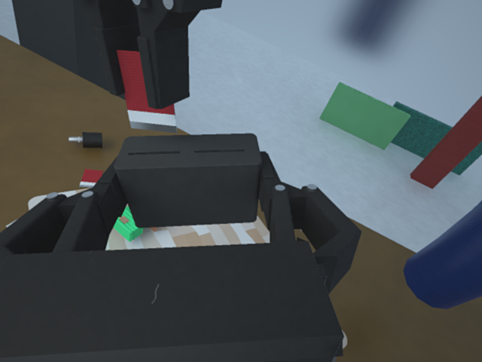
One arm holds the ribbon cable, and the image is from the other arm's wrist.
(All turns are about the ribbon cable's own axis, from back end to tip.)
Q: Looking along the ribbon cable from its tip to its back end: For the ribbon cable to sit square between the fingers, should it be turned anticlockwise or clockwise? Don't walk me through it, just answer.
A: Anticlockwise
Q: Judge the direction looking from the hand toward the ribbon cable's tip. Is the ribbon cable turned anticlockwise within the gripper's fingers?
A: Yes
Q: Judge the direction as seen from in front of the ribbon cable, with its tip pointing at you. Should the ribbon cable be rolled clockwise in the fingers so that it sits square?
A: No
